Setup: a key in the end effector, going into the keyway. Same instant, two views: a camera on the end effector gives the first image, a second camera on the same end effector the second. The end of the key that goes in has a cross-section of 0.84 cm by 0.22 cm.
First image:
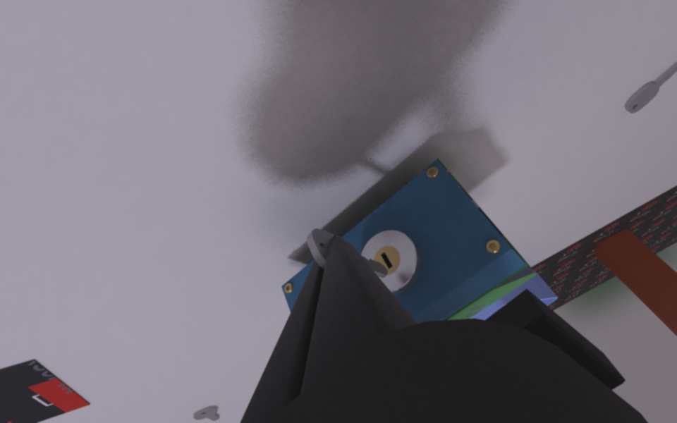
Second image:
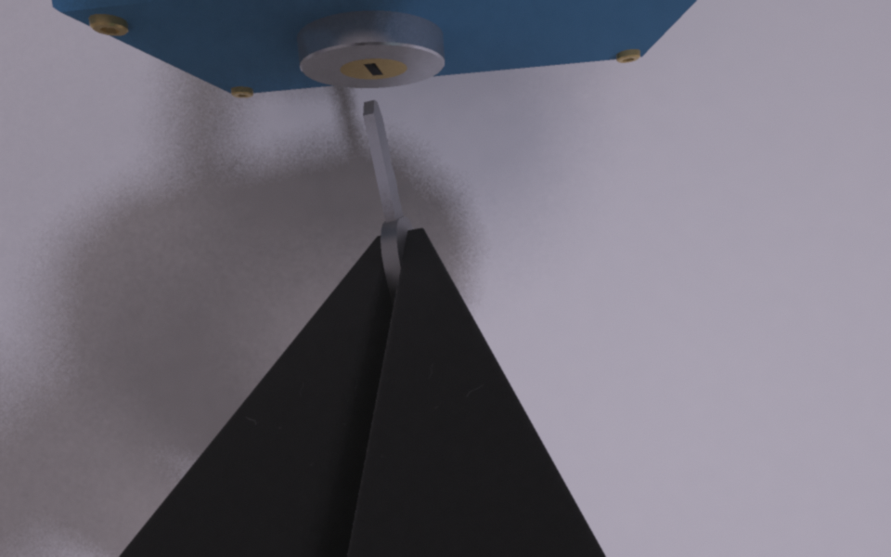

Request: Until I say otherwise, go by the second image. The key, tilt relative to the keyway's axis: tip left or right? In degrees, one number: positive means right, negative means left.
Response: -8
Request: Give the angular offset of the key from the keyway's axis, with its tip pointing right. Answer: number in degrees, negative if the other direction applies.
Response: -8
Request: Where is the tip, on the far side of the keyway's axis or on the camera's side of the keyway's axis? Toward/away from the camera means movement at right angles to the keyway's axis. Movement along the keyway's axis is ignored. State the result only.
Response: camera's side
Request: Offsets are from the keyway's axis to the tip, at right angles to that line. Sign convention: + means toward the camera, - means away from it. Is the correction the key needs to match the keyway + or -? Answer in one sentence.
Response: The correction is -.
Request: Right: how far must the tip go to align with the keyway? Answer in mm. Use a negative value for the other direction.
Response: 1.2
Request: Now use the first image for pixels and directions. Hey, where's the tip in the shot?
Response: (385, 270)
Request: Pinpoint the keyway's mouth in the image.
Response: (386, 260)
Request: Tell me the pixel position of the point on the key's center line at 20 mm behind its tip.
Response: (356, 261)
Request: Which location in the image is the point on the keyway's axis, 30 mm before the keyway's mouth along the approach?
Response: (353, 244)
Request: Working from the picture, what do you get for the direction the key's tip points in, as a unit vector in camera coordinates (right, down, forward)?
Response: [0.67, 0.31, 0.68]
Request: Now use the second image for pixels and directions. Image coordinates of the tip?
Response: (370, 101)
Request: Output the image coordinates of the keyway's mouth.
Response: (373, 69)
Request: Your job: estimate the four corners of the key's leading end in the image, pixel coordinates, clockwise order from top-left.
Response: (363, 102), (374, 99), (377, 101), (367, 104)
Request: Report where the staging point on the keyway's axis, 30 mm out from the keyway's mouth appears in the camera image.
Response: (384, 209)
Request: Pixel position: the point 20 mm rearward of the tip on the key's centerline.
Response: (391, 200)
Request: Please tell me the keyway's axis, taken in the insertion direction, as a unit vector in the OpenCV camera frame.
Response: [-0.07, -0.99, -0.11]
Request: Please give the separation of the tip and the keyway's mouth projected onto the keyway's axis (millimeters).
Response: 8.6
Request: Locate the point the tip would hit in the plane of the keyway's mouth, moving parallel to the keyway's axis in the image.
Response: (367, 57)
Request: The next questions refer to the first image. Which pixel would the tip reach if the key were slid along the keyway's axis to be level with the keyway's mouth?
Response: (393, 274)
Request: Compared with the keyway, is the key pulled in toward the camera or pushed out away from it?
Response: Pulled in
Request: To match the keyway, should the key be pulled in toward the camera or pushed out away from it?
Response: Pushed out
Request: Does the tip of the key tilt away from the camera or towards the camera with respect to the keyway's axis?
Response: towards
